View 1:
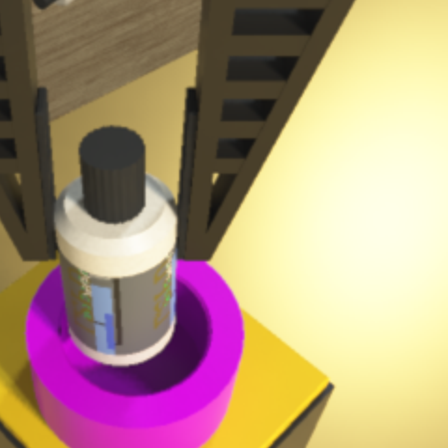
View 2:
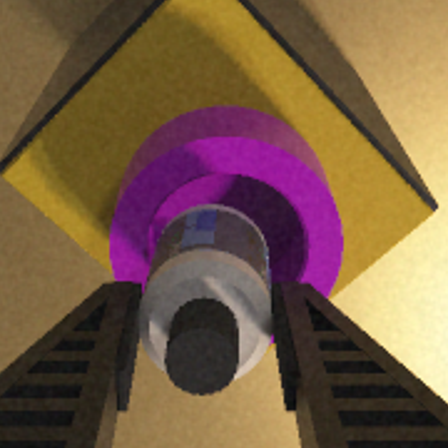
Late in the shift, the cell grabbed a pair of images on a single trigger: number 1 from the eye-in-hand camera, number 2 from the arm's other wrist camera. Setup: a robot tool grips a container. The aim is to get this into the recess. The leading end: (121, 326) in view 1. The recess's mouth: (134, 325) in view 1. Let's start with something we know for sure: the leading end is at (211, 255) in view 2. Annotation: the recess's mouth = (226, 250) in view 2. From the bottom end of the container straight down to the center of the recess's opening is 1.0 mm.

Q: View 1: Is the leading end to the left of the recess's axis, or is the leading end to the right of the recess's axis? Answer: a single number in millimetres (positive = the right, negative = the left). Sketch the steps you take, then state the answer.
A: Leading end at (121, 326), recess at (134, 325)
Gap along the axis ≈ 1.0 mm
Pushed straight in, it lands at (121, 328)
Its miss has a component of 13.4 px to the left
Scale that way ≈ 5.03 px/mm
Offset = 13.4 / 5.03 = 2.7 mm
=> -2.7

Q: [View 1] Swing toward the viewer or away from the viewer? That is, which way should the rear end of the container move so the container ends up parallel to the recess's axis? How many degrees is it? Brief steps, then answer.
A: Leading end at (121, 326)
30 mm back along its center line: (115, 223)
If it were straight, that would be at (122, 235)
The difference has a component of 12.8 px away from the viewer
At about 4.72 px/mm, that's 12.8 / 4.72 = 2.7 mm
Its rear end leans asin(2.7 / 30) = 5° that way, so its leading end points toward the viewer
=> Toward, 5 deg

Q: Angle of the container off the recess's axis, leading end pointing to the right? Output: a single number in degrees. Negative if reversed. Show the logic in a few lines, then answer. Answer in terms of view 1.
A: Leading end at (121, 326)
30 mm back along its center line: (115, 223)
If it were straight, that would be at (122, 235)
The difference has a component of 6.9 px to the left
At about 5.91 px/mm, that's 6.9 / 5.91 = 1.2 mm
Its rear end leans asin(1.2 / 30) = 2° that way, so its leading end points to the right
=> +2
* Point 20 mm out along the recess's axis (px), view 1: (136, 269)
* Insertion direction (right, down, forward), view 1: [0.00, 0.59, 0.81]
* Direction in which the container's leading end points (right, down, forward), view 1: [0.04, 0.66, 0.75]
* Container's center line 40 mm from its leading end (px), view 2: (203, 341)
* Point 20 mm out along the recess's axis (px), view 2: (228, 298)
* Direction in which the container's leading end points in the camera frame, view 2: [0.04, -0.38, 0.93]
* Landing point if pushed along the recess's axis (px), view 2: (211, 253)

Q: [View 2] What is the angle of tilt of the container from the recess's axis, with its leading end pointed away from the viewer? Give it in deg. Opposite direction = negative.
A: +5

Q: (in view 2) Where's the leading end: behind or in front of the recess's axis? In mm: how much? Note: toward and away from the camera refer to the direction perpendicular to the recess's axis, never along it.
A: Behind, 0.5 mm

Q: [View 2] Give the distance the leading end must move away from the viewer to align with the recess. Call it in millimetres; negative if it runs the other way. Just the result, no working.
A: -0.5
